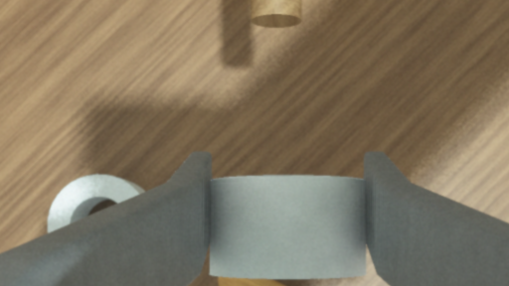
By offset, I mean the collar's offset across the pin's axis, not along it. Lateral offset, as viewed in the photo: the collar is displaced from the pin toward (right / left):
Right

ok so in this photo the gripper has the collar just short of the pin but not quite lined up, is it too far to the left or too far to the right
too far to the right

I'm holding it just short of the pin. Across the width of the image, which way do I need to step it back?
To the left.
